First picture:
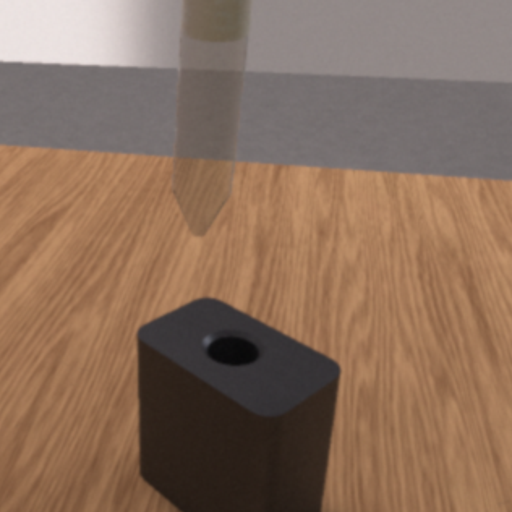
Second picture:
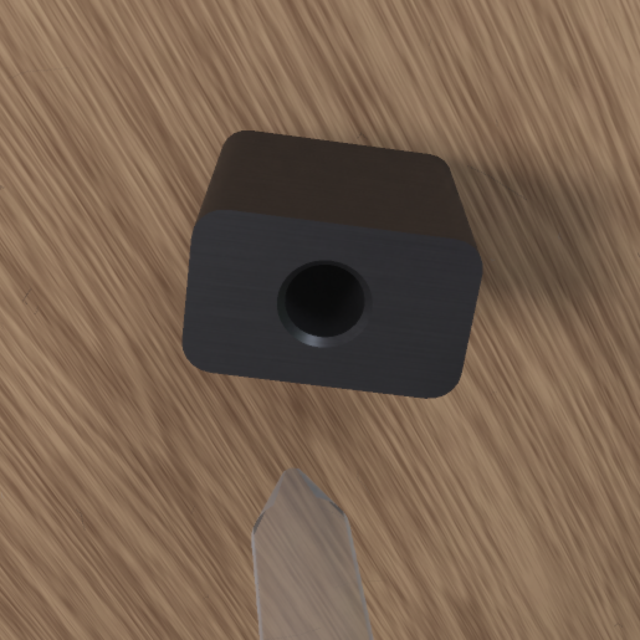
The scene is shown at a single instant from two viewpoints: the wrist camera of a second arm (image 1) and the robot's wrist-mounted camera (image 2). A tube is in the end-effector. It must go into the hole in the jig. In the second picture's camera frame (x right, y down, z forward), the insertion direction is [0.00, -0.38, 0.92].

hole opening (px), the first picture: x=233, y=347
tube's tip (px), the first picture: x=198, y=232
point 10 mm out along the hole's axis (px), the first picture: x=234, y=319
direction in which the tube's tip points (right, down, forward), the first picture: [-0.01, 0.81, 0.59]
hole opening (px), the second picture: x=324, y=304
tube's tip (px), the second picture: x=292, y=477
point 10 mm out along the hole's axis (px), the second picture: x=324, y=326
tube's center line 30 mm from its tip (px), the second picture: x=312, y=615
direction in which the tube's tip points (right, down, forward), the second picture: [-0.13, -0.47, 0.87]
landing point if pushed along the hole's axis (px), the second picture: x=299, y=359
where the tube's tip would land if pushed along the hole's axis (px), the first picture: x=194, y=359
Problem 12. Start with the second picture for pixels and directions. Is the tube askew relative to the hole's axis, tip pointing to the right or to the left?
left
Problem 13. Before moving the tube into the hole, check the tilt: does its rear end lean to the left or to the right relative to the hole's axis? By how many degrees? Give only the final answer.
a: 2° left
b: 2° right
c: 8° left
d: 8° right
d
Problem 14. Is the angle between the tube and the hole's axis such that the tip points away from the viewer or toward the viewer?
toward
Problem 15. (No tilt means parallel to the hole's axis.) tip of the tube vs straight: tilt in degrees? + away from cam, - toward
-5°
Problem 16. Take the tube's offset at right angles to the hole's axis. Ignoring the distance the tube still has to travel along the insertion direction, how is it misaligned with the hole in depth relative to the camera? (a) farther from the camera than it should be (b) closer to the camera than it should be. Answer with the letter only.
a
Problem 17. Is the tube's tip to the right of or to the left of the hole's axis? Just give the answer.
left
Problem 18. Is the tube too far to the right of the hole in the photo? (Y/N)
N
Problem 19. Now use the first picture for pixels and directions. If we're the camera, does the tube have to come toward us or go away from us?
away from us
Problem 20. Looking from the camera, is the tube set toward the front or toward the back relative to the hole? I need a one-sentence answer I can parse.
It is set toward the front.
